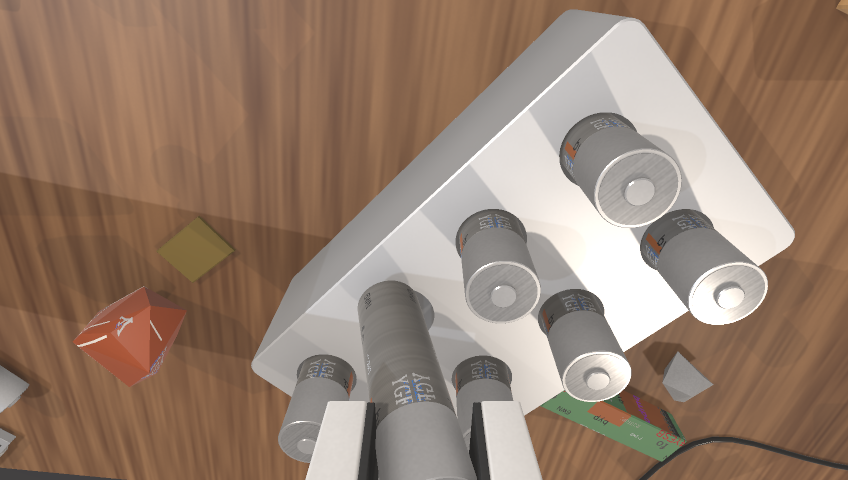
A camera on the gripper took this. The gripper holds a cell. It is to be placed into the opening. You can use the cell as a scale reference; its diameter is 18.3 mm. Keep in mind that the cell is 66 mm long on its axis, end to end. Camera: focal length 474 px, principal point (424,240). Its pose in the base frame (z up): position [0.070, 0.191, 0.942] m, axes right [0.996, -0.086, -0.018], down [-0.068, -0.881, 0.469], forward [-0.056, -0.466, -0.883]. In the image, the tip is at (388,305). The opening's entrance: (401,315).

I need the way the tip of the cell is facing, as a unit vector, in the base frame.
[-0.21, 0.02, -0.98]
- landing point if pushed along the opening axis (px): (389,294)
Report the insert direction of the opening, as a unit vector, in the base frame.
[0.00, 0.00, -1.00]
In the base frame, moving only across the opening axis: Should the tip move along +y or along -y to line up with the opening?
-y
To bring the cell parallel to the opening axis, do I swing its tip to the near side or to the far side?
near side
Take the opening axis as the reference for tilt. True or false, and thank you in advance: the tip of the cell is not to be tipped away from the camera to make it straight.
True
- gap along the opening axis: 5.6 mm
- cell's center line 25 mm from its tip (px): (400,362)
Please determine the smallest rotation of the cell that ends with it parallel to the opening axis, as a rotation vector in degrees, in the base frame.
[-1, -12, 0]
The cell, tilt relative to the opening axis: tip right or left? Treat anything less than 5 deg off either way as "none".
left
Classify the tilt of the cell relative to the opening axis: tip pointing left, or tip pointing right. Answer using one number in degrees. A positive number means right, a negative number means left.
-12
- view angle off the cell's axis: 36 deg
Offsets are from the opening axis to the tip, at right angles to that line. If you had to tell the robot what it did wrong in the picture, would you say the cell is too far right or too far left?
I'd say it's too far left.
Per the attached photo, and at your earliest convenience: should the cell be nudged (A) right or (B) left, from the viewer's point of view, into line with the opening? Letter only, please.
A
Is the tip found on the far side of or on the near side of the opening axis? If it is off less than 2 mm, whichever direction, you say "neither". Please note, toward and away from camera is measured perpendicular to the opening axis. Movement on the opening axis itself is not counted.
near side
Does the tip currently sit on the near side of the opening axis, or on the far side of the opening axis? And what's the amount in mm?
7.2 mm to the near side
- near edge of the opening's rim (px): (405,288)
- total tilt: 12 deg
